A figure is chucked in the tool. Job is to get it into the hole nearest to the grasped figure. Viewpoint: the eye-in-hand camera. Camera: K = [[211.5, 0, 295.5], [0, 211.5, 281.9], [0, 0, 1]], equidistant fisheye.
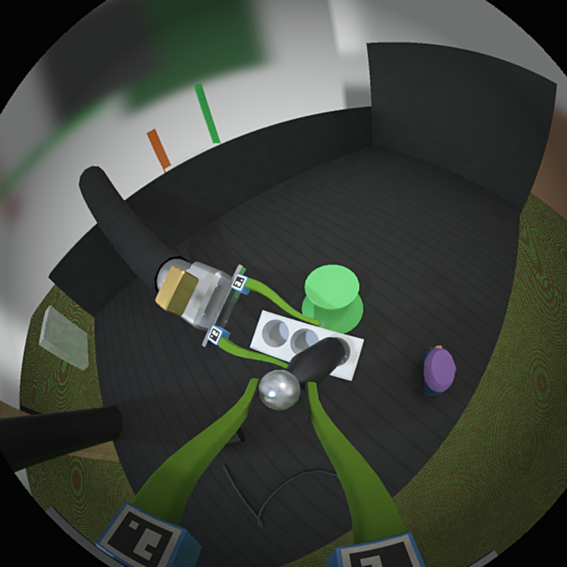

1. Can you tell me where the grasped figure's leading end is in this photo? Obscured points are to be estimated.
[331, 351]
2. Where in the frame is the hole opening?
[335, 351]
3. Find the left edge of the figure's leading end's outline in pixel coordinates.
[317, 350]
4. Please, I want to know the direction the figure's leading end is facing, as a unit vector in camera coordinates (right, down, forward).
[0.52, -0.02, 0.85]
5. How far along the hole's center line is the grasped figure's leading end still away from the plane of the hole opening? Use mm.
Can't tell exactly from nearly end-on: roughly 0 to 18 mm. A side view would settle it.
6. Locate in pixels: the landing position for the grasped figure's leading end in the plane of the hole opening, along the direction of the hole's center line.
[331, 351]
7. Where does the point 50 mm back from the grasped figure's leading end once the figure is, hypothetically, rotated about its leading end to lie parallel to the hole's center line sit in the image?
[329, 351]
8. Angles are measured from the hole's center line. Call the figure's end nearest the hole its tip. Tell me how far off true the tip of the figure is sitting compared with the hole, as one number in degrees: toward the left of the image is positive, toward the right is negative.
-22°
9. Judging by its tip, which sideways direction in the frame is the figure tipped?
Right
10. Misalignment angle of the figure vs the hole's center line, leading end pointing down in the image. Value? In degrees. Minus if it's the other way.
-17
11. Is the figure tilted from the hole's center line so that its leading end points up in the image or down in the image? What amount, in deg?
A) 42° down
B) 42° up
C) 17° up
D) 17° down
C
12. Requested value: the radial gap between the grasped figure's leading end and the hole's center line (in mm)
4 mm
